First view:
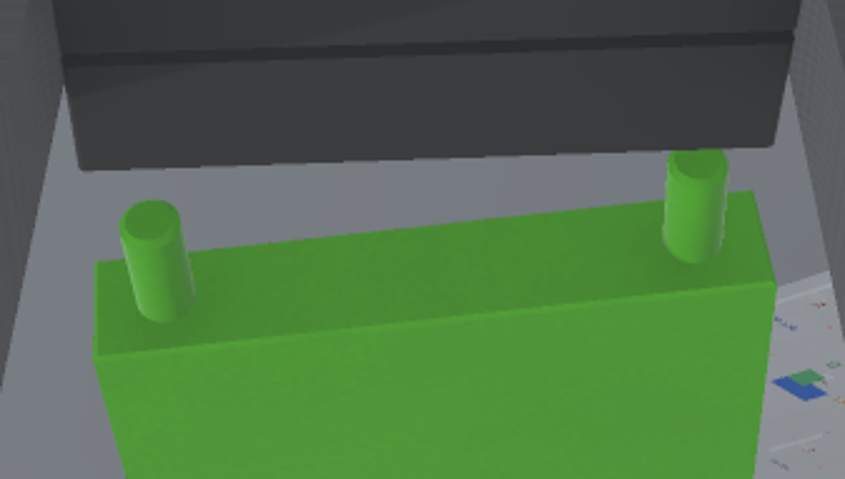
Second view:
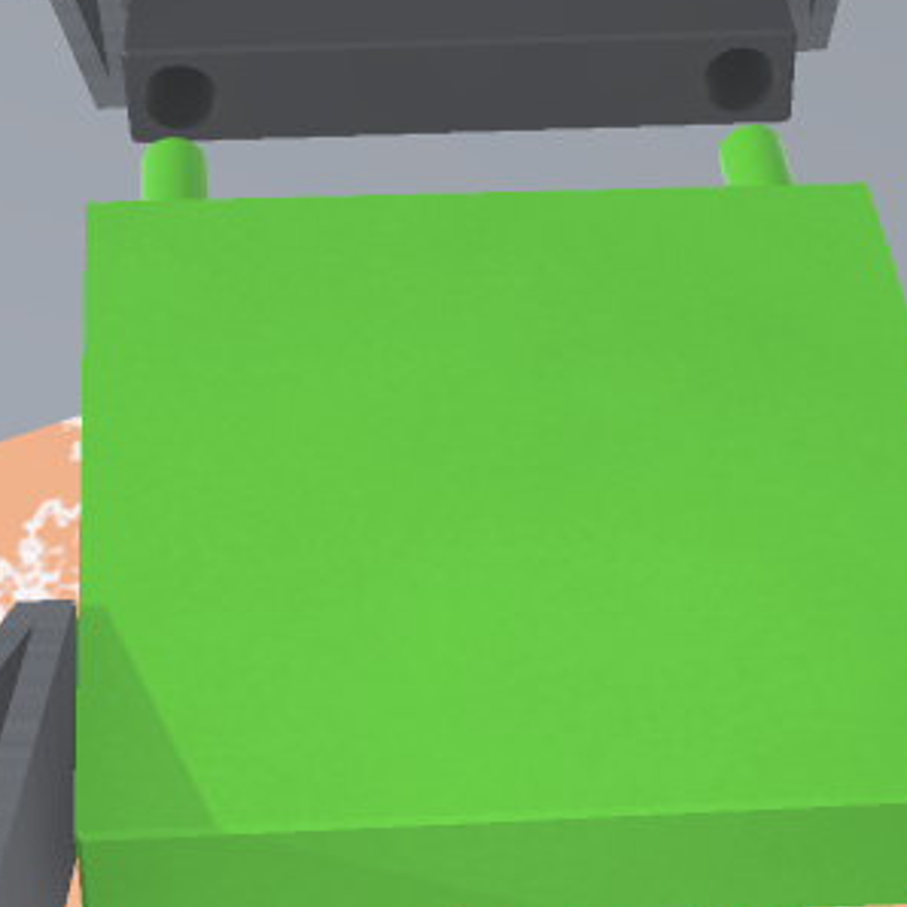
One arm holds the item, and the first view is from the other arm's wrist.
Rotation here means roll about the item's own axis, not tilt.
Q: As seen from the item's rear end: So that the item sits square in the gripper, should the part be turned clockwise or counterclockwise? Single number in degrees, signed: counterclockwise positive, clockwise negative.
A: 3
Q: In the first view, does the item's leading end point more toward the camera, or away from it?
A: Toward
